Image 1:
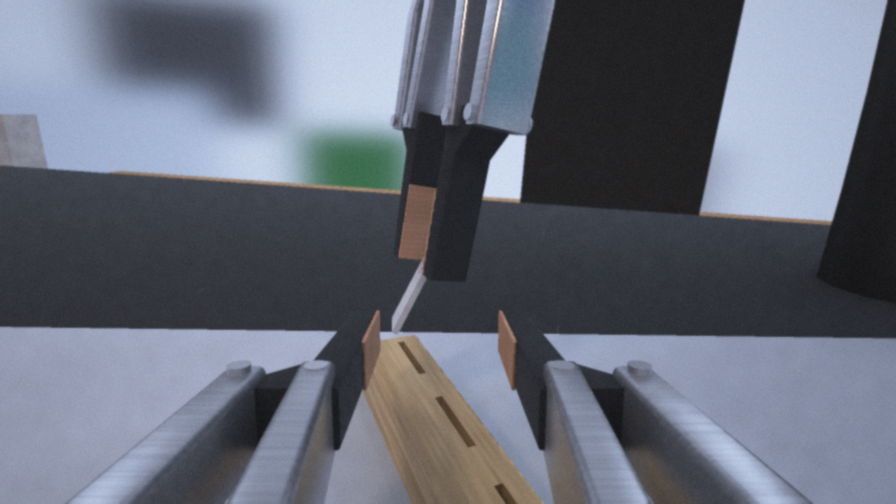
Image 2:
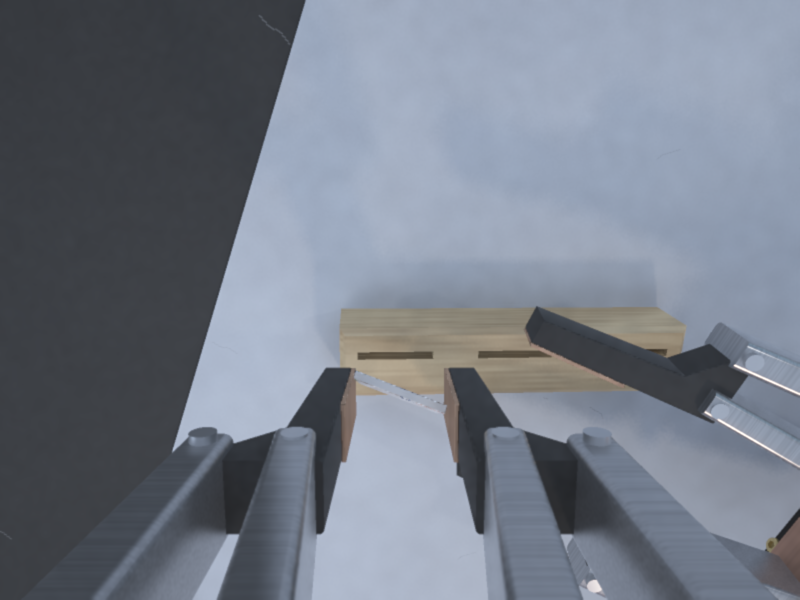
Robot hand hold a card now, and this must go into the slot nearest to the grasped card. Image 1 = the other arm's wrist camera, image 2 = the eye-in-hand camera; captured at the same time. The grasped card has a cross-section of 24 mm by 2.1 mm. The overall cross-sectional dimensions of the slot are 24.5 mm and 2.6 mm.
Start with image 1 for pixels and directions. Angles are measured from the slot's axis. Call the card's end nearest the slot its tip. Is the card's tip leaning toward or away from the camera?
It's leaning toward the camera.
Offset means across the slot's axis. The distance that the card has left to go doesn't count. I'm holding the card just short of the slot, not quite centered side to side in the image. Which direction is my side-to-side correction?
Rightward.
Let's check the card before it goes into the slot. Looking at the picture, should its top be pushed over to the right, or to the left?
Left
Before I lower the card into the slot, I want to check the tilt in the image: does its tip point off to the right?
No
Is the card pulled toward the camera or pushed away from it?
pulled
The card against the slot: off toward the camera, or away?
toward the camera
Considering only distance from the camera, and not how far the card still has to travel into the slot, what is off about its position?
It is too close to the camera
